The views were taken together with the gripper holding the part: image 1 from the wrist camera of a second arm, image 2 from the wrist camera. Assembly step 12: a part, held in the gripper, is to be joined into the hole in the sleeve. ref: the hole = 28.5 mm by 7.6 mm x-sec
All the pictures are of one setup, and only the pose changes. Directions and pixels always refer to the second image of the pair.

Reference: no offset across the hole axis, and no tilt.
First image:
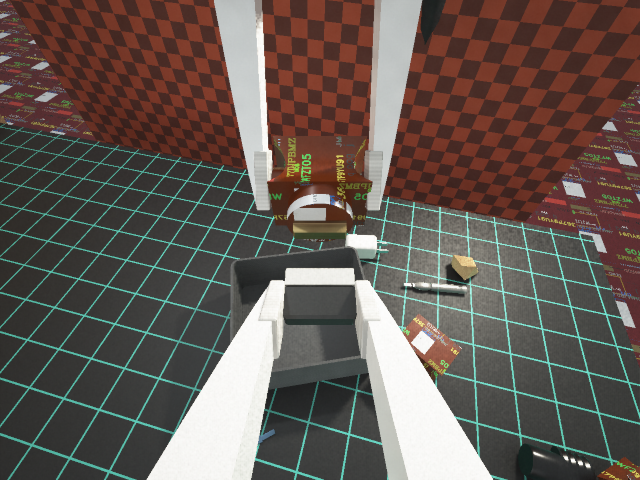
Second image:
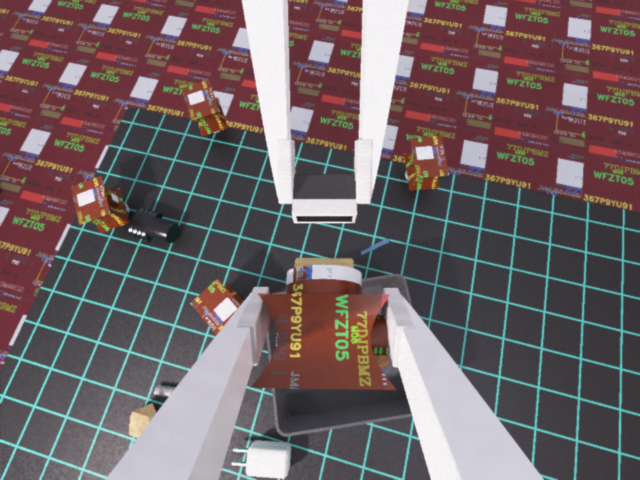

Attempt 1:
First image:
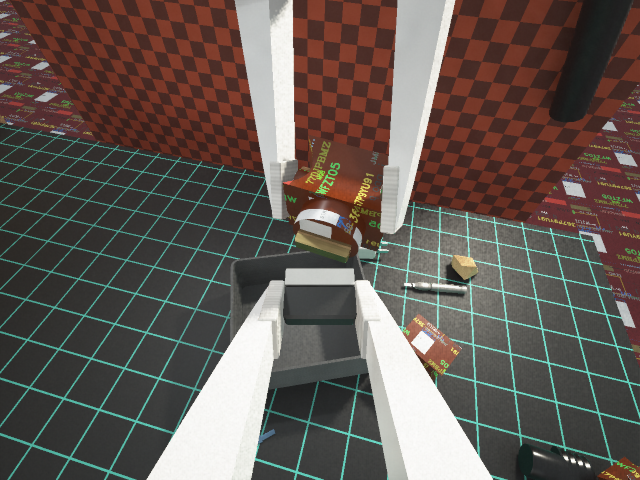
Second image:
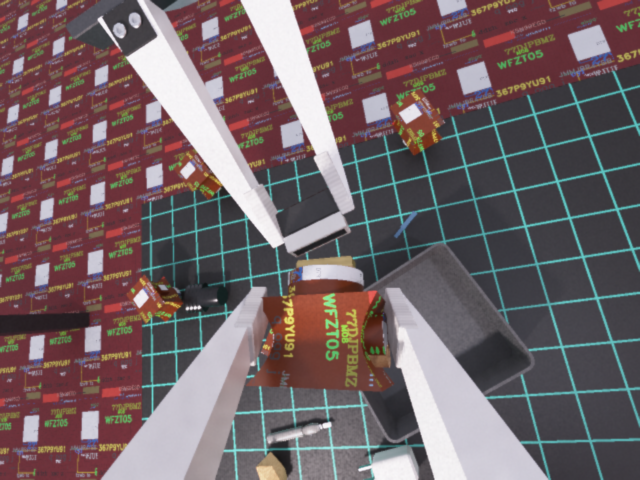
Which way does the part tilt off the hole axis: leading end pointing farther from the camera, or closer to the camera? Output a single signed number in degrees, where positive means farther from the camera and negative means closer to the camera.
0
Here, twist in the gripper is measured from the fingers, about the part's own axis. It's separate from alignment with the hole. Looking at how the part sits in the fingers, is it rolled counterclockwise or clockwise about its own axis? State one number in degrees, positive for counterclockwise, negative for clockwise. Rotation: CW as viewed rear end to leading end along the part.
+18
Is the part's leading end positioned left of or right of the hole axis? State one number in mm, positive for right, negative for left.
-0.6

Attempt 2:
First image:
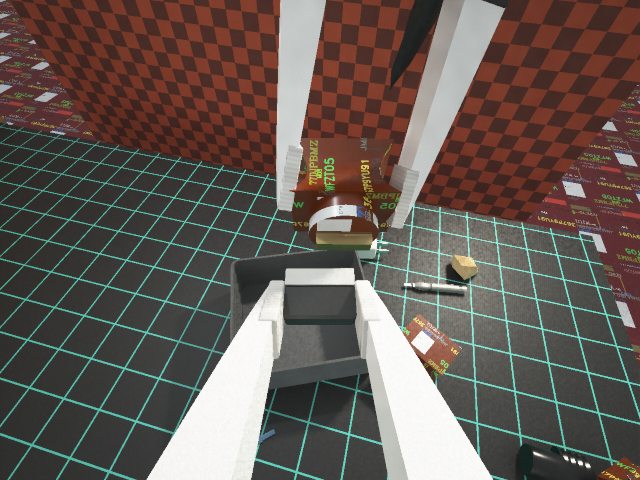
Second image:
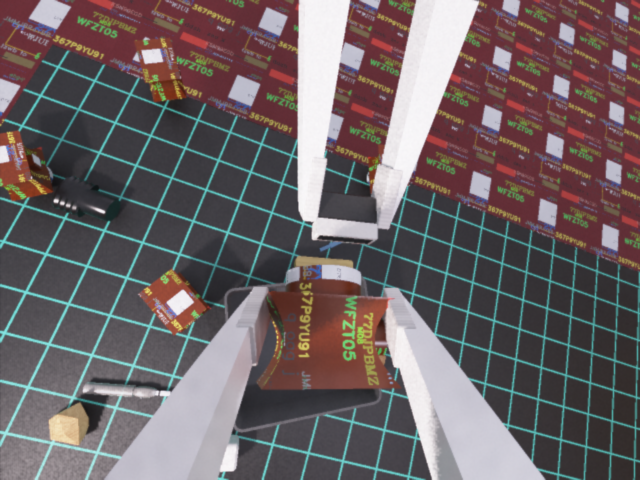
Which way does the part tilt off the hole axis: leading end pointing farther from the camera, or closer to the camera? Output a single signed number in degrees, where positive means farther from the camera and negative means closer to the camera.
+4
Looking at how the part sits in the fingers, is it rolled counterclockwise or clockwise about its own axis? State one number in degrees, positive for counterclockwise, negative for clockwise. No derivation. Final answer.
-15
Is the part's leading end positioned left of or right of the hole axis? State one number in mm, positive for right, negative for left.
-10.4
